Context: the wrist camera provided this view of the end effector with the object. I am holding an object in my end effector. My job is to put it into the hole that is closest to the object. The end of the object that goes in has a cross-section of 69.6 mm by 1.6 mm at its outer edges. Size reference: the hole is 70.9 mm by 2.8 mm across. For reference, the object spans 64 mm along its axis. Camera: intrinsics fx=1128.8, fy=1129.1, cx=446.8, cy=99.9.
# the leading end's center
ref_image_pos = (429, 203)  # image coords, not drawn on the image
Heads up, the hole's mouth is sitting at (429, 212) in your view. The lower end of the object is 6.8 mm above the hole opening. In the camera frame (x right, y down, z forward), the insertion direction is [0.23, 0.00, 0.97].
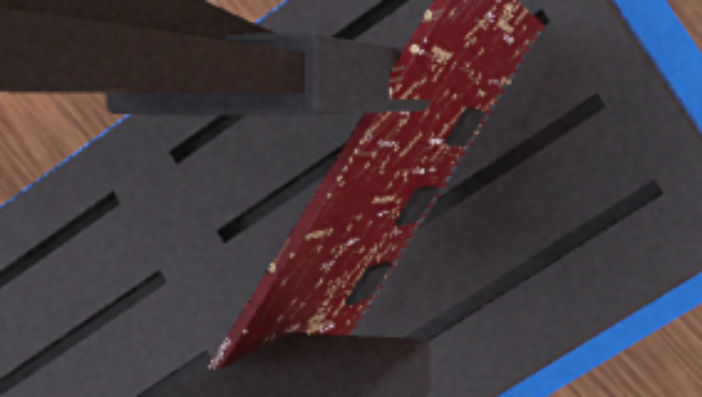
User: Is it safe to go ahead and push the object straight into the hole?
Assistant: Not yet. Swing the object's rear end 3° down in the image, pivoting on its leading end. Roll it 25° clockwise, as seen from its rear end. Move the object 1.6 mm left and 2.3 mm down in the image. Then push it straight in.

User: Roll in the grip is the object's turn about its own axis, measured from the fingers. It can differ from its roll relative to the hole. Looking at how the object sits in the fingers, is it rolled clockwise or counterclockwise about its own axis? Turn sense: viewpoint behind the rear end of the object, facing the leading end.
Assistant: clockwise

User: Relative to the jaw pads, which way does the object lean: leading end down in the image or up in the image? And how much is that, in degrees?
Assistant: down, 3°
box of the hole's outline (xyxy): [265, 93, 605, 324]
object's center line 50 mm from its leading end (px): (340, 218)
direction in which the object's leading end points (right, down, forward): [0.20, 0.05, 0.98]
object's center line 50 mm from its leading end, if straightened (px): (329, 239)
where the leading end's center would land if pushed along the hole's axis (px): (438, 199)
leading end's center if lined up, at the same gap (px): (419, 216)
